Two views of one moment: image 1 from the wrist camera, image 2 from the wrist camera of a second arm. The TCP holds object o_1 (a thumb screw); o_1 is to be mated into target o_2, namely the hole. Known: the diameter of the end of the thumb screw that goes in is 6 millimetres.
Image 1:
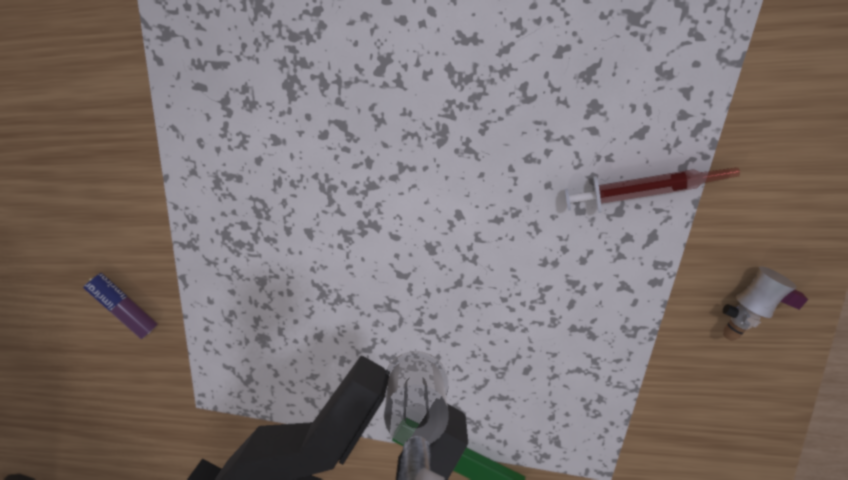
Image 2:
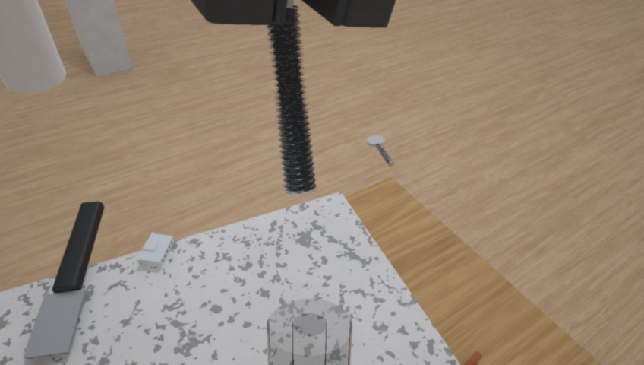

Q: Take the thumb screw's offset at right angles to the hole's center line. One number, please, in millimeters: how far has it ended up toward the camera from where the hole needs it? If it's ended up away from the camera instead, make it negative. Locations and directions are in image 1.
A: +3.8 mm
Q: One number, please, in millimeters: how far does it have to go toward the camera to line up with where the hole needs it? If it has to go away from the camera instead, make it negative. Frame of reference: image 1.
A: -3.8 mm
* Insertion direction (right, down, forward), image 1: [-0.02, -0.09, 1.00]
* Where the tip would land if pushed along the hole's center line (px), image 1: (416, 401)
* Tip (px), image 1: (416, 449)
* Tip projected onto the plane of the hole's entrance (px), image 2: (300, 313)
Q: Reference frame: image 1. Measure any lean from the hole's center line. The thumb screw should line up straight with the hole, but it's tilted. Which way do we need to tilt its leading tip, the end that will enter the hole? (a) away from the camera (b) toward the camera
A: b
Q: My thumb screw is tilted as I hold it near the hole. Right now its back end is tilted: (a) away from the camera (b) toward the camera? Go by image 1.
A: b
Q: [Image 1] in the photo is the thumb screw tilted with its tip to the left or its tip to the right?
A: right
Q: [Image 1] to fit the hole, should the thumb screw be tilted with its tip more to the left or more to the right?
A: left
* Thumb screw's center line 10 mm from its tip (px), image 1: (415, 467)
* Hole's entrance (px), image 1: (416, 415)
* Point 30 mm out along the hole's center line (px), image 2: (311, 178)
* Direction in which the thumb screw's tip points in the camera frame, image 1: [0.02, 0.05, 1.00]
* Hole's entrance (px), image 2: (309, 324)
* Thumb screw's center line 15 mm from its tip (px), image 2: (291, 105)
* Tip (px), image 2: (300, 190)
